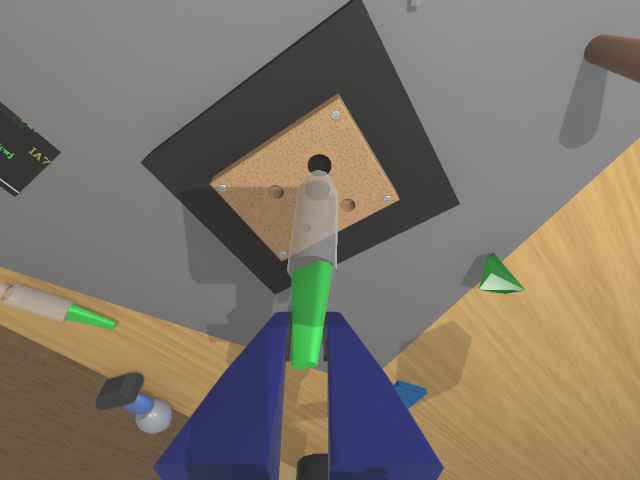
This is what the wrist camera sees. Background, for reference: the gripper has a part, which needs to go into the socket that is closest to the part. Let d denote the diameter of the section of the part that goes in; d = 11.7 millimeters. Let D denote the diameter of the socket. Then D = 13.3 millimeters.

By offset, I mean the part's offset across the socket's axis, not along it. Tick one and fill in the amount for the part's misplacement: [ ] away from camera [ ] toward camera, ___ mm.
Toward camera, 7 mm
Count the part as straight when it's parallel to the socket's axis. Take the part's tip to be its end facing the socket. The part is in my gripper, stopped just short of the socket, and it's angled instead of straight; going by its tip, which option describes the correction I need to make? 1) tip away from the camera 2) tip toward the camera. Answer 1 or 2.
1
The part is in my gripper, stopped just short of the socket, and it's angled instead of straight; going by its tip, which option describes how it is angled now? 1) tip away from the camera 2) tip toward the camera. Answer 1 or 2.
2
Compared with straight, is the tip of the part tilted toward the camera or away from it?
The tip is tilted 12.9° toward the camera.
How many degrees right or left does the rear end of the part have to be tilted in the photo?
2.2° right.
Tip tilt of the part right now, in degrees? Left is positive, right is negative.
-2.2°
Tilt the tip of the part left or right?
Left
